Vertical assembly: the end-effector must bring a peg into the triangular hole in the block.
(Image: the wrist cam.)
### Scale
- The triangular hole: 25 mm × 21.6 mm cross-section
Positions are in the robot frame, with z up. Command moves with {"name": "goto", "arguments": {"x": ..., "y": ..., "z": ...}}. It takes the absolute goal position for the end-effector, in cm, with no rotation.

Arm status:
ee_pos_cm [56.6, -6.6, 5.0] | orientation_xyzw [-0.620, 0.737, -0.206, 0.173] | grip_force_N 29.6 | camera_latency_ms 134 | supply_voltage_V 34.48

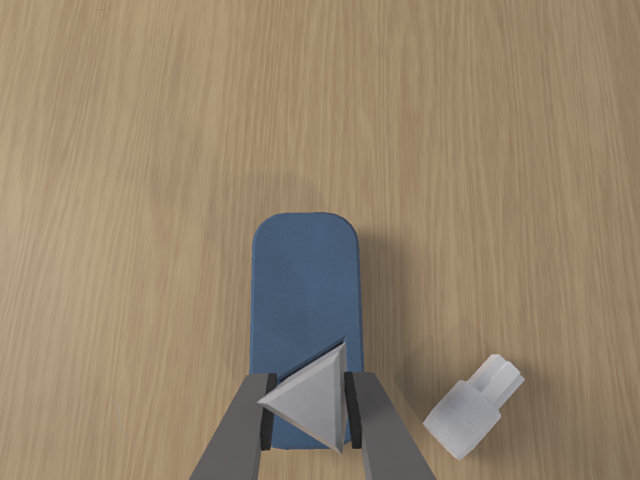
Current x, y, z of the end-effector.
[56.6, -6.6, 5.0]
